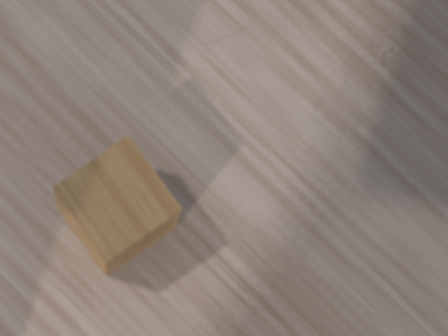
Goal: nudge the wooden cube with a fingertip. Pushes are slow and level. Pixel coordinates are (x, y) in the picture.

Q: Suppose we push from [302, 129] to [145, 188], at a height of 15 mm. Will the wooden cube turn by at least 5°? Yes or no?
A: No
